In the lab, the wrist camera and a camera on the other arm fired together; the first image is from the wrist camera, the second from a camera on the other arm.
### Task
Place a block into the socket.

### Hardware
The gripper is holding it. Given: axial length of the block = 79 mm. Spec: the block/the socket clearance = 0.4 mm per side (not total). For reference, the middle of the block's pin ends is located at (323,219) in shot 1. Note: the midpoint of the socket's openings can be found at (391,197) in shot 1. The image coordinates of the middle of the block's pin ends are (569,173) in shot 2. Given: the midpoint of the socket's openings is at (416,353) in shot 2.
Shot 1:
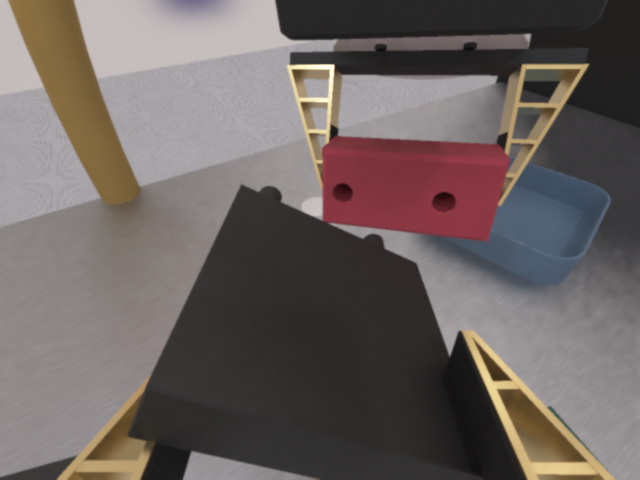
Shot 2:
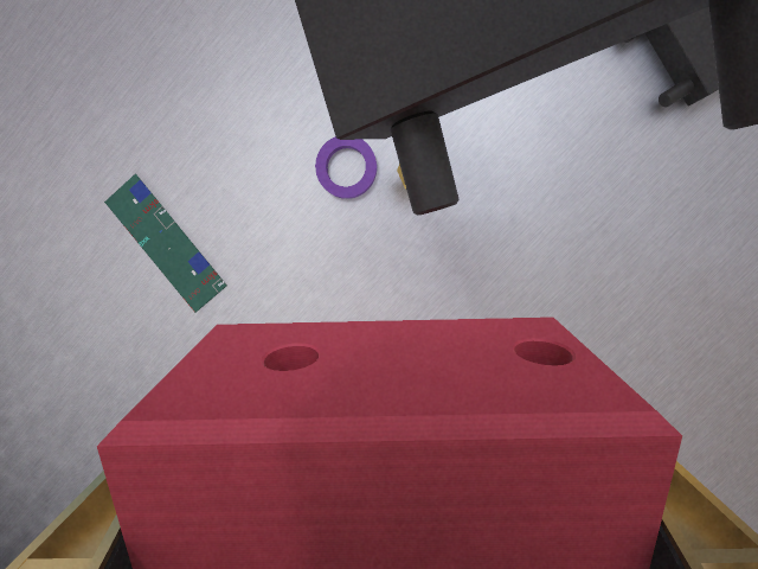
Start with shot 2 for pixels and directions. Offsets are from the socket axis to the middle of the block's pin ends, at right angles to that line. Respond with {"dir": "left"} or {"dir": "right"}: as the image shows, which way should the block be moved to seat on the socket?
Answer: {"dir": "left"}
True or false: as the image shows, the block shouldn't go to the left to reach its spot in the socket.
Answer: False
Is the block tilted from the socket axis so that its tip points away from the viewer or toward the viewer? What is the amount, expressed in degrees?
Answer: 2 degrees toward
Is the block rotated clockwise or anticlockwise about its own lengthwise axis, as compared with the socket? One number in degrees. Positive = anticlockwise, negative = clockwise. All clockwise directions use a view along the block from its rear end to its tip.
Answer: -29
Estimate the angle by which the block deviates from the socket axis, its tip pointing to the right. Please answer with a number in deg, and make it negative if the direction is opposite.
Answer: 16
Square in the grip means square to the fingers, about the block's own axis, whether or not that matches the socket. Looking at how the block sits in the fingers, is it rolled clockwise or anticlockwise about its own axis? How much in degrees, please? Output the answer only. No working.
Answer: 29 degrees clockwise
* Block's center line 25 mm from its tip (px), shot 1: (323,262)
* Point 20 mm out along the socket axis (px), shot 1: (386,217)
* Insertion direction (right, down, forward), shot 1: [0.28, -0.47, 0.84]
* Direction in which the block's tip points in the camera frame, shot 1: [0.01, -0.58, 0.82]
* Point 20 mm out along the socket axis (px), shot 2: (417,235)
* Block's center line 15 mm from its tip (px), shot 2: (548,65)
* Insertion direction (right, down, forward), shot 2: [0.03, 0.95, 0.30]
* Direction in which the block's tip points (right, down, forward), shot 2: [0.28, 0.94, 0.19]
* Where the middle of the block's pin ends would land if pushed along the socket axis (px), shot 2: (548,351)
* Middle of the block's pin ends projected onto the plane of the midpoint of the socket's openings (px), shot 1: (340,192)
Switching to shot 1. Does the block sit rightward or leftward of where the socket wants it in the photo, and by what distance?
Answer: Leftward, 20.9 mm
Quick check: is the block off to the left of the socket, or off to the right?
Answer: It's off to the left.
